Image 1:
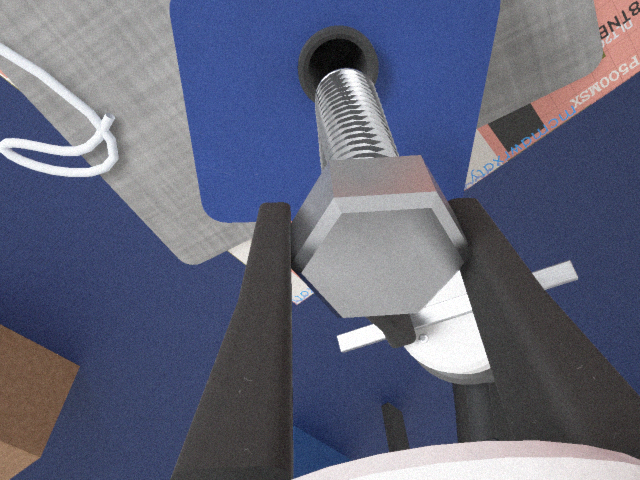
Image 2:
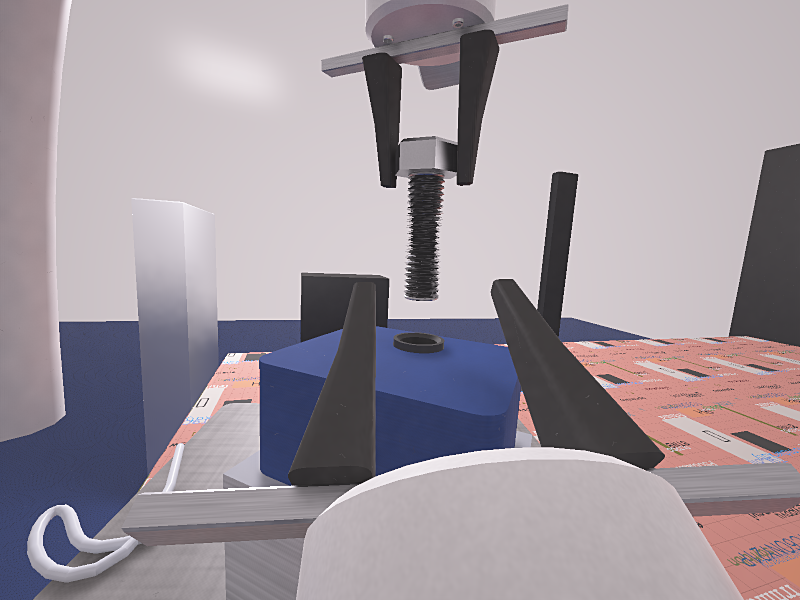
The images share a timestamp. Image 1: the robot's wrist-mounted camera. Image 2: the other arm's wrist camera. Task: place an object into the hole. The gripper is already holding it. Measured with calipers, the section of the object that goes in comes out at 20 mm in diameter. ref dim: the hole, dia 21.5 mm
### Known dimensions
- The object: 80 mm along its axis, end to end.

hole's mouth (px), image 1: [338, 71]
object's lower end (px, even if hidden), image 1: [344, 96]
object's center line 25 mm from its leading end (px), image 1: [353, 133]
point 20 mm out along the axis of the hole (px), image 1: [343, 90]
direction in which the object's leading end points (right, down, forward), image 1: [-0.05, -0.62, 0.78]
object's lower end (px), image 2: [421, 298]
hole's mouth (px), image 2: [418, 338]
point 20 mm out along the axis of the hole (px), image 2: [420, 304]
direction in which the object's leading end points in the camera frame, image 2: [-0.03, 0.98, 0.19]
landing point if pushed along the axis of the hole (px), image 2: [418, 338]
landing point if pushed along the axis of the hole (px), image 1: [338, 73]

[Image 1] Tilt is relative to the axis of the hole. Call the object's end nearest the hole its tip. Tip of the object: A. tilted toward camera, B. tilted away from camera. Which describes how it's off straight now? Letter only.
A

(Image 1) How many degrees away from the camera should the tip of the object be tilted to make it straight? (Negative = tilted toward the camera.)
3°

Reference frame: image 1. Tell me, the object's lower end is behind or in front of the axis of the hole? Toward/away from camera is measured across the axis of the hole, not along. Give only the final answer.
behind

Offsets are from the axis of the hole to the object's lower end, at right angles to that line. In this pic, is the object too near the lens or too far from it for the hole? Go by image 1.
Too far

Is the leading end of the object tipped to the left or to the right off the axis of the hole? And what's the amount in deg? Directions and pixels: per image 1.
1° right
